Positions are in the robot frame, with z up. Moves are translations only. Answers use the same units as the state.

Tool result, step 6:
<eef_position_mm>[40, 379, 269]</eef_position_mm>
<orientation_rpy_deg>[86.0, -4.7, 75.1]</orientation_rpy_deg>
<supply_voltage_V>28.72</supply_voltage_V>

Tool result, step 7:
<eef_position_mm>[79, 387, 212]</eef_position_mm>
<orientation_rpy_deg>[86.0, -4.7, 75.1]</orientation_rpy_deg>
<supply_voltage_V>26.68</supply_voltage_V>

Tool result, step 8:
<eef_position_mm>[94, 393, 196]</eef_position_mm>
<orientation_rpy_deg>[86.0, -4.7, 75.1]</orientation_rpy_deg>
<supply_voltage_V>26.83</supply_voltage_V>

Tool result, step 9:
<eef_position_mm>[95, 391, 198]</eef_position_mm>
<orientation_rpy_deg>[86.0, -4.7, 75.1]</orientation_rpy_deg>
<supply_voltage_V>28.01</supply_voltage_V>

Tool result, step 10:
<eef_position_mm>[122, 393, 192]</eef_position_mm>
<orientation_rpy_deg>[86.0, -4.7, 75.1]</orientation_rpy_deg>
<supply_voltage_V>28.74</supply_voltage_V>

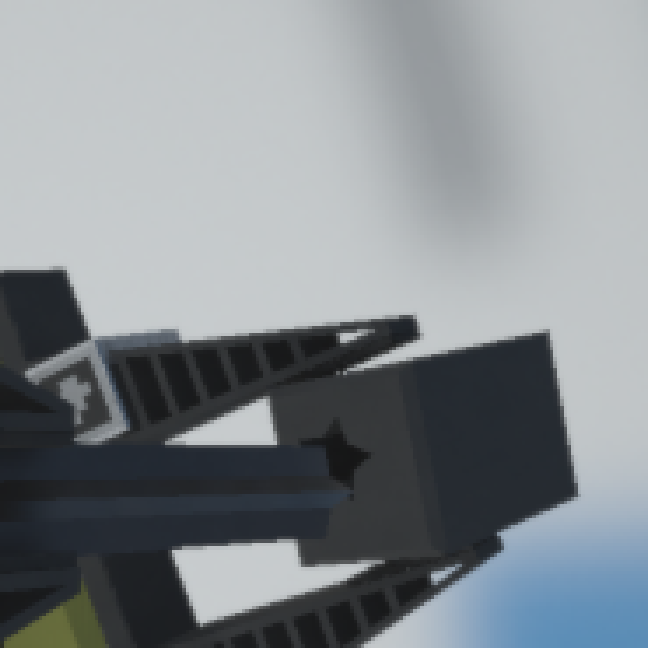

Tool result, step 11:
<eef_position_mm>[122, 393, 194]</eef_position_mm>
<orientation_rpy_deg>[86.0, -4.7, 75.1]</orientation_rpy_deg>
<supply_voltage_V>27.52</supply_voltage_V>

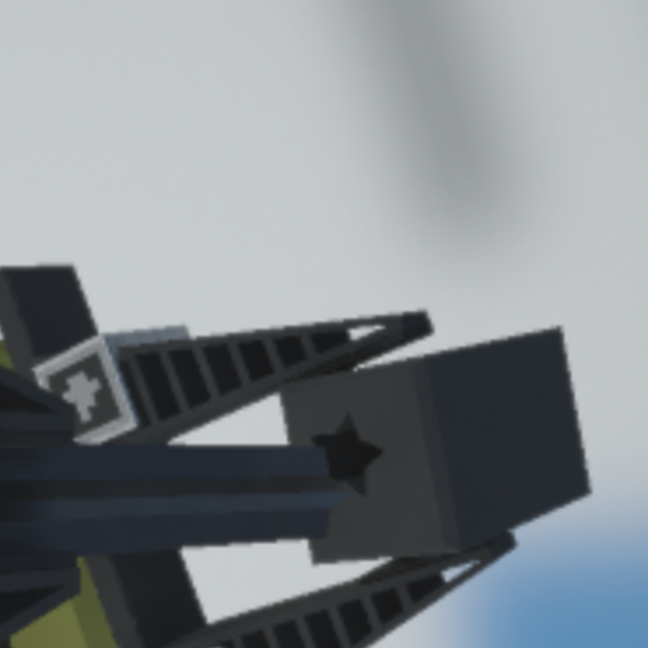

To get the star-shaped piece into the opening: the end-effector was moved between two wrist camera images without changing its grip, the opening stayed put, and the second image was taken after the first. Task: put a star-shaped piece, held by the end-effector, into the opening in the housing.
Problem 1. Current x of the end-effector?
122 mm
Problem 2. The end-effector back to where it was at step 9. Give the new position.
[95, 391, 198]
